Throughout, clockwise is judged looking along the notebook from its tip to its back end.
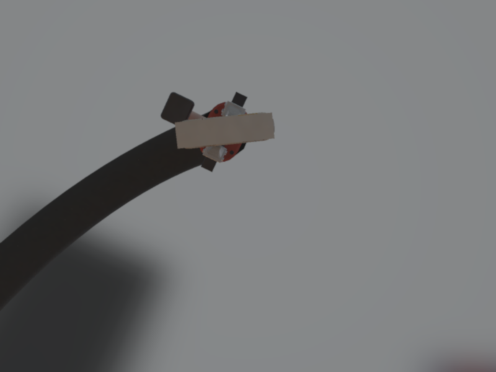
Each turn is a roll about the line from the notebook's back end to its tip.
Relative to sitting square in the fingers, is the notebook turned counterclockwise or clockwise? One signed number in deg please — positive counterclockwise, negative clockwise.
31
